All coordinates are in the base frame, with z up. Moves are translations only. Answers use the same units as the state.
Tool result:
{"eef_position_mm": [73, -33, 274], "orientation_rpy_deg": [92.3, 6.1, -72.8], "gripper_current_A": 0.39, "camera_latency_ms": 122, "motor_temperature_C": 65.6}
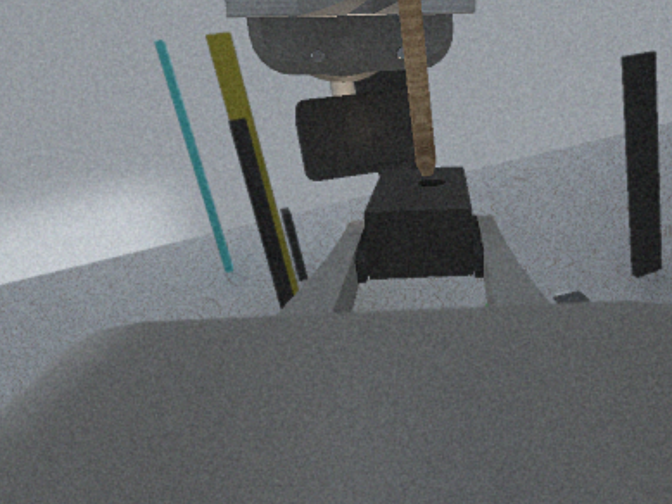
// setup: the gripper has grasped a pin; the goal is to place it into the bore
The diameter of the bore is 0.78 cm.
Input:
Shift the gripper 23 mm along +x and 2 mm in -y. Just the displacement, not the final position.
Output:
[23, -2, 0]
